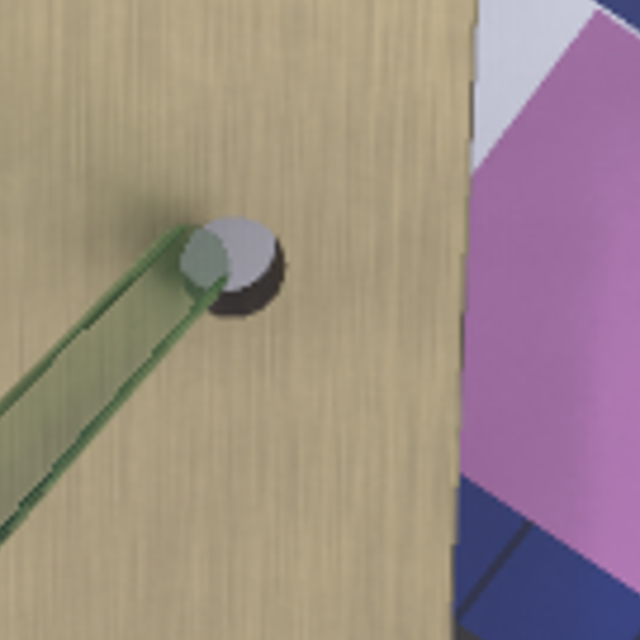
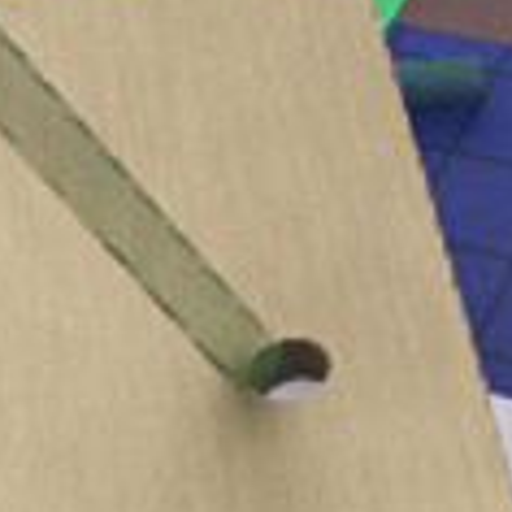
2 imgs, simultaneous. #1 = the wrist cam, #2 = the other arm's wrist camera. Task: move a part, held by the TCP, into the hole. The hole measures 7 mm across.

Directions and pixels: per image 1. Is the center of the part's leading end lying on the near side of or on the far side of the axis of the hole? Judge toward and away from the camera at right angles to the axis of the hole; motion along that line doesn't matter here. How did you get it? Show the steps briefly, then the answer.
Image 1: tip at x=190, y=264, hole at x=232, y=267
Image 2: tip at x=253, y=361, hole at x=290, y=368
Let g be the gap along the axis, d the offset away from image 1's camera, and s the offset to the right in image 1
s ≈ -2.6 mm
In image 1 it looks -1.1 mm out along the axis: 0.34 g + 0.94 d + 0.02 s = -1.1
In image 2 it looks 1.2 mm out along the axis: 0.68 g - 0.7 d + 0.23 s = 1.2
Solving: g = 1.1 mm, d = -1.5 mm
So: Near side

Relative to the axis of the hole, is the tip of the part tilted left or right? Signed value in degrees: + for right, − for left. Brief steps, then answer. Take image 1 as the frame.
Tip at x=190, y=264
30 mm back along its center line: x=42, y=425
If it were straight, that would be at x=240, y=437
The difference has a component of 186.4 px left
At about 17.75 px/mm, that's 186.4 / 17.75 = 10.5 mm
Its tail end leans asin(10.5 / 30) = 20° that way, so its tip points right
So: 20
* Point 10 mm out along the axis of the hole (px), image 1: x=249, y=319
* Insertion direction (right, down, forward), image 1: [0.00, -0.20, 0.98]
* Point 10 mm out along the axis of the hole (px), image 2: x=273, y=287
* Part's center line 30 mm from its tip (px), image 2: x=63, y=151
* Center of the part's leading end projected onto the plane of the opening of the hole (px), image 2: x=255, y=370
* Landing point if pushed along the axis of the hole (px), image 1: x=189, y=258
